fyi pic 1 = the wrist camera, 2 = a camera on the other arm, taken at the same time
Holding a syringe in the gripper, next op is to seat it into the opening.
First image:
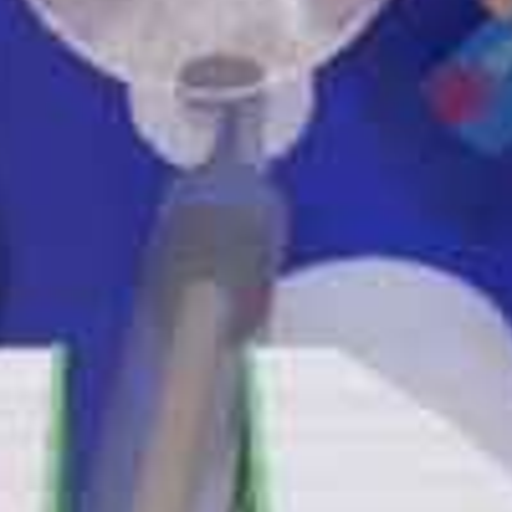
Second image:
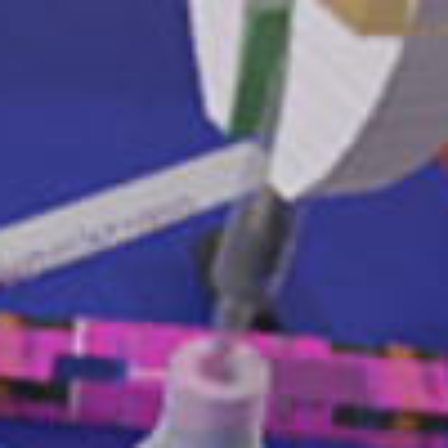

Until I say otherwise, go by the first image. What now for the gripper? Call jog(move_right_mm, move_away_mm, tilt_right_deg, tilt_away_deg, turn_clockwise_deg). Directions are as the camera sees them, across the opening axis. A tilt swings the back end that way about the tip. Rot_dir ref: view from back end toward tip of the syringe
jog(-1.6, -1.2, 9, -2, 0)
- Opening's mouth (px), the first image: (221, 94)
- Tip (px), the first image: (244, 123)
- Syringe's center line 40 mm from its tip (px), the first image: (171, 459)
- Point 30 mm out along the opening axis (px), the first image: (237, 310)
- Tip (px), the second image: (223, 344)
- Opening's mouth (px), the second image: (220, 368)
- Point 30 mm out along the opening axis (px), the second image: (247, 196)
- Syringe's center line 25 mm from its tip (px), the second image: (265, 218)
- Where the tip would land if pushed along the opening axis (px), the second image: (221, 359)
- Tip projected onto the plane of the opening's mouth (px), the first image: (243, 105)

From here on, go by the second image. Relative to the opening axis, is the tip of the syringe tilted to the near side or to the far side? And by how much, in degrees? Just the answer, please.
Far side, 6 deg

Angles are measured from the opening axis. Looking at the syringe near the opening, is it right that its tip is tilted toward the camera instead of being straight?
No
